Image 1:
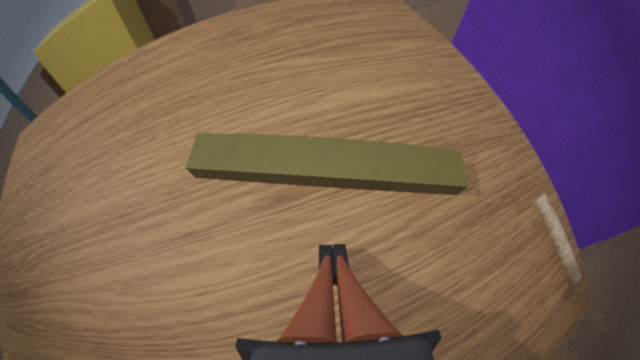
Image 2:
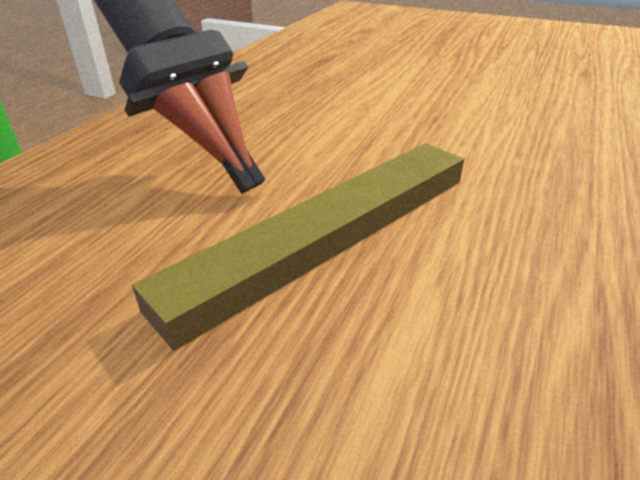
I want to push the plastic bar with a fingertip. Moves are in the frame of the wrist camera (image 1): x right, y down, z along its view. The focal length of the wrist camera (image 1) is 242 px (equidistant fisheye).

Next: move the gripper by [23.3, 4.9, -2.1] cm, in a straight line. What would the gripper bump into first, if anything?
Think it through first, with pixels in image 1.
Path of the gripper's tip: [332, 249] to [560, 276]
Height above the table: 0.9 cm to 0.9 cm
Nothing is in the way.
Answer: Nothing
